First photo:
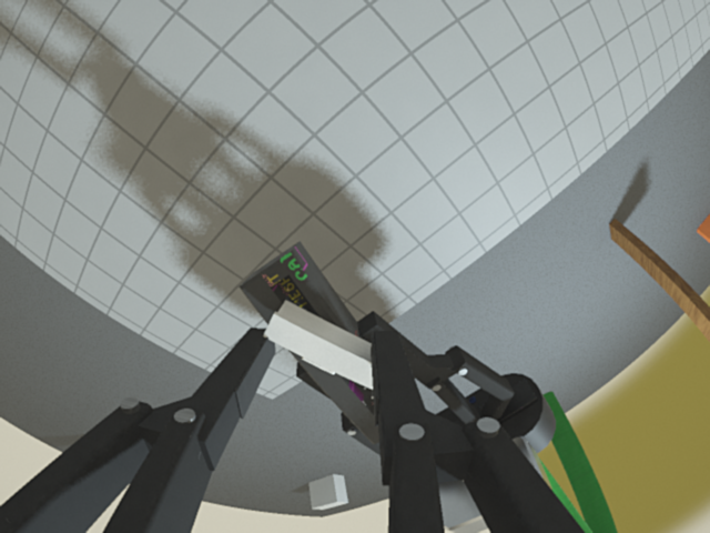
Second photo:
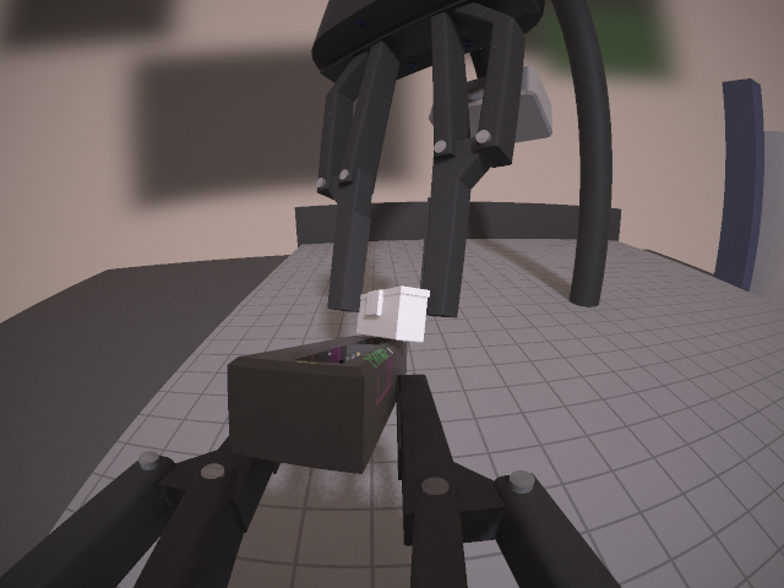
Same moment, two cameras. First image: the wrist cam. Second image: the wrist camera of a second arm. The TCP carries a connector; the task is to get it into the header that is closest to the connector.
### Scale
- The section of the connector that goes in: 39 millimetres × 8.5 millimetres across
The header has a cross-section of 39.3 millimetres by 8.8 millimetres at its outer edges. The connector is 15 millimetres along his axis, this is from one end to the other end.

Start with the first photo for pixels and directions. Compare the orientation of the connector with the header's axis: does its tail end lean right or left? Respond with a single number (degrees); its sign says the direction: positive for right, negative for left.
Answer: 0
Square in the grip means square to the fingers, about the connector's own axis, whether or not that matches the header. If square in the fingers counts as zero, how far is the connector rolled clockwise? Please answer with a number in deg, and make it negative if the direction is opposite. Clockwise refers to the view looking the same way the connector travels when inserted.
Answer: 28
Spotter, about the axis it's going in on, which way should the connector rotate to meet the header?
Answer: Clockwise
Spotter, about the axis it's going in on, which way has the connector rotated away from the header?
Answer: Counterclockwise
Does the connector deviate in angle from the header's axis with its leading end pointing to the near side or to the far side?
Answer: far side
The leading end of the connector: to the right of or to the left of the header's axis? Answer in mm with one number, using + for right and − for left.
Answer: 7.2
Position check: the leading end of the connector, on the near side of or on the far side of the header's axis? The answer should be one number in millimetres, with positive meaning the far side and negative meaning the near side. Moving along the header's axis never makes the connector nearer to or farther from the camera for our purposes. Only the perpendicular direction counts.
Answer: 1.3
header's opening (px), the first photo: x=311, y=324
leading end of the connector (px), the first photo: x=329, y=334
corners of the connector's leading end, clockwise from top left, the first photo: x=286, y=299, x=382, y=348, x=370, y=365, x=276, y=318
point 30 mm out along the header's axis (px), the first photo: x=294, y=373
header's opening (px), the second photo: x=376, y=340
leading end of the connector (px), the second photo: x=384, y=337
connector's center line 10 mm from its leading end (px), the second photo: x=387, y=307
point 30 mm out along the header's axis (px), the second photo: x=379, y=255
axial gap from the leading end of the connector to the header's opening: 1.4 mm
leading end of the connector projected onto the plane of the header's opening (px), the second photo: x=384, y=342
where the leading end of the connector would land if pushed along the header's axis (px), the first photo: x=329, y=332
